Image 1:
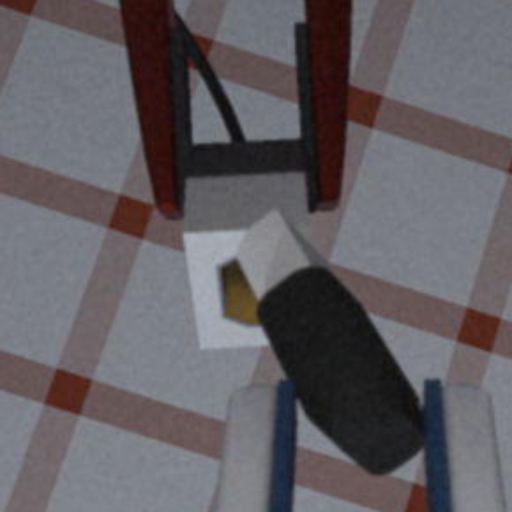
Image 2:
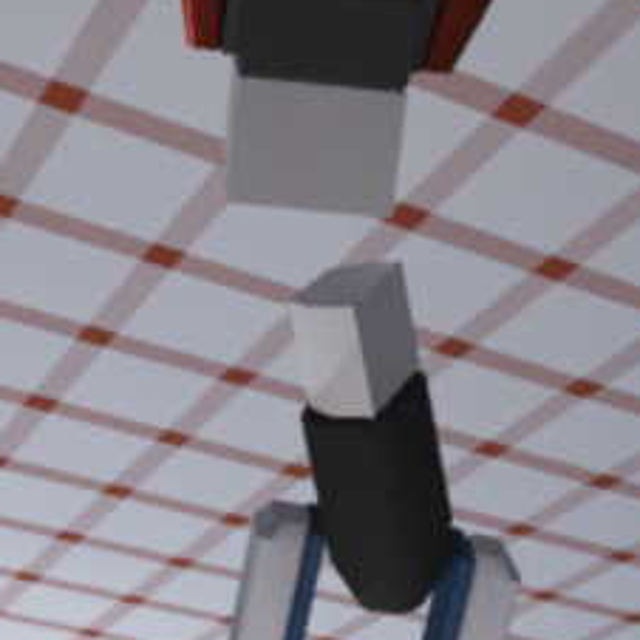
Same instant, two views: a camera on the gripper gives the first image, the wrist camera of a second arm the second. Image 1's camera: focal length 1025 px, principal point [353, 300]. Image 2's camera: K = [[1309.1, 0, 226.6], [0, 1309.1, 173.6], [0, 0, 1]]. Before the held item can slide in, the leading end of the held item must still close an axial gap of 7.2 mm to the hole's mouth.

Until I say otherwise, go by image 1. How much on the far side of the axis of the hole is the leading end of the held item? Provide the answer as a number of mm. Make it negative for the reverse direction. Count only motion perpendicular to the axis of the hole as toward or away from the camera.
-12.9
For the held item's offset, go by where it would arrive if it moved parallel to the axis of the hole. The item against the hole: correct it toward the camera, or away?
away
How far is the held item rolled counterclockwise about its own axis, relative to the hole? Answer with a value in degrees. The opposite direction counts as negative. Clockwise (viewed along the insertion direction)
30.8
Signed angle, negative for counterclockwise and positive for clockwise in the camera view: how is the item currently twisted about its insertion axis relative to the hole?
-30.8°
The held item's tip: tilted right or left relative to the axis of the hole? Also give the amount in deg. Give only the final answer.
Left, 17.6 degrees
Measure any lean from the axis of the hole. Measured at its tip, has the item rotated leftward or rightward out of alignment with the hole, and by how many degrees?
Leftward, 17.6°
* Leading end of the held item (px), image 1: [277, 253]
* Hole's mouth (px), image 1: [252, 290]
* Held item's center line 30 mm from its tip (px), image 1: [363, 405]
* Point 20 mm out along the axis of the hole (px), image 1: [253, 387]
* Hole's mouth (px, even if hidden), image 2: [300, 189]
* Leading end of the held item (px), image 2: [342, 282]
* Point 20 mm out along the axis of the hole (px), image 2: [281, 355]
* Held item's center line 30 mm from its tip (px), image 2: [391, 536]
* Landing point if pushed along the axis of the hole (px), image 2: [350, 216]
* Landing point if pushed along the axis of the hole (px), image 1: [276, 221]
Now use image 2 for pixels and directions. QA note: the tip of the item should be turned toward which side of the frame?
Right
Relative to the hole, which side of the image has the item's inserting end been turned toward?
Left
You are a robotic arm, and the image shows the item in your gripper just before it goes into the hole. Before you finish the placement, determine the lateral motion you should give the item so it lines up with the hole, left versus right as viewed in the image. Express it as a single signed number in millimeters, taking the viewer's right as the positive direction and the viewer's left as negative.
-5.7 mm
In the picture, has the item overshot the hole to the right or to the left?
It has overshot to the right.
